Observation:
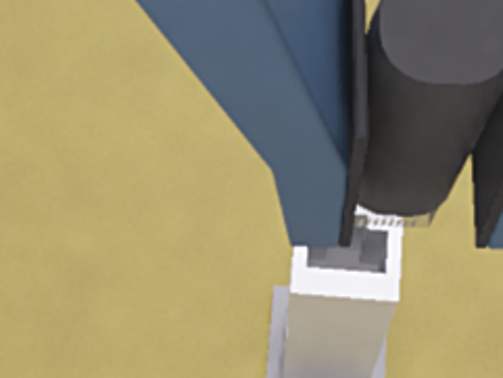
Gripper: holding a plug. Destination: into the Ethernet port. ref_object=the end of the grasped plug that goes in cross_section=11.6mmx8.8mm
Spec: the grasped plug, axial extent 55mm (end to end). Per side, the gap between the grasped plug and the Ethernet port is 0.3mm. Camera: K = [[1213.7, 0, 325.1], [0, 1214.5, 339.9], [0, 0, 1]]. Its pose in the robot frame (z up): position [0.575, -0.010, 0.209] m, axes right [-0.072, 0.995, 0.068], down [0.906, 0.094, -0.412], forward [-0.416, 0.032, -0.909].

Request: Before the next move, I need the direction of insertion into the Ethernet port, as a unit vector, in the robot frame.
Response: [-0.12, 0.00, -0.99]
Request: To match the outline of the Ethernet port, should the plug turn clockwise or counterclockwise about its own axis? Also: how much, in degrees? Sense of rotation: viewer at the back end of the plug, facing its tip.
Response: Clockwise, 4.1°
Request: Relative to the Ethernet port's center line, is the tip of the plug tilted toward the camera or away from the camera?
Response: Away
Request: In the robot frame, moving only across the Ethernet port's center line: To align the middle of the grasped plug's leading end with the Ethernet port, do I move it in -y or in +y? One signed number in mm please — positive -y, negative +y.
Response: +3.6
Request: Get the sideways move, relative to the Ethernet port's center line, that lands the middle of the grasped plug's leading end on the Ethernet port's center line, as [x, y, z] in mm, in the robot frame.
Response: [-1.4, -3.6, 0.2]
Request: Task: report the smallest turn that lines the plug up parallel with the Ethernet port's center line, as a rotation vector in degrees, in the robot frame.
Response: [0, -7, 0]
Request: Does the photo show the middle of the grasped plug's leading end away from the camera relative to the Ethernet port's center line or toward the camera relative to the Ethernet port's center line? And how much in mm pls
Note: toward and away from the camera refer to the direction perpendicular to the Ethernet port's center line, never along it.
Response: Toward, 0.9 mm
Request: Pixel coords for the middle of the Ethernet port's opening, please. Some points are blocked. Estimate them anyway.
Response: (347, 248)
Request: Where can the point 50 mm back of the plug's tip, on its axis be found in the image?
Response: (440, 44)
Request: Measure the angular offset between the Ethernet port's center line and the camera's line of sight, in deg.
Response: 22.4°
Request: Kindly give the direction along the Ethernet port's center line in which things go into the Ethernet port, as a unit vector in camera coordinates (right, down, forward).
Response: [-0.06, 0.30, 0.95]
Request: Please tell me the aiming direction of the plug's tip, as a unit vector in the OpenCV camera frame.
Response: [-0.06, 0.19, 0.98]
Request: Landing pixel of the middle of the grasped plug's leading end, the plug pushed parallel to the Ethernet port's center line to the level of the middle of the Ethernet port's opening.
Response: (370, 259)
